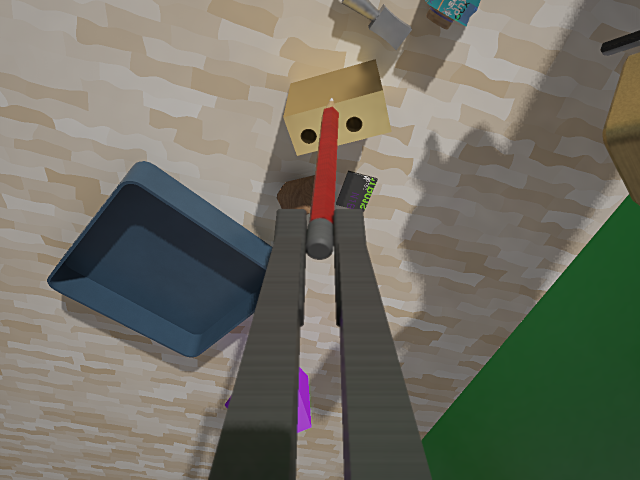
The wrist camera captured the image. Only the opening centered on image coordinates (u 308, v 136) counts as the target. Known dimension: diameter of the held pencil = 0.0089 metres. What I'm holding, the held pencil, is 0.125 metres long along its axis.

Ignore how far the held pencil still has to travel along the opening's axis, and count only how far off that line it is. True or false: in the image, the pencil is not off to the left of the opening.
True
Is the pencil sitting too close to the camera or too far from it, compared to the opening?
Too close
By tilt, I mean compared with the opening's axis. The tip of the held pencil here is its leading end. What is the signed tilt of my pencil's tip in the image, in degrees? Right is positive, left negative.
2°
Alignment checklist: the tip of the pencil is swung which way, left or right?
right
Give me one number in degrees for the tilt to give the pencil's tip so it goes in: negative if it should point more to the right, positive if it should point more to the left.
+2°
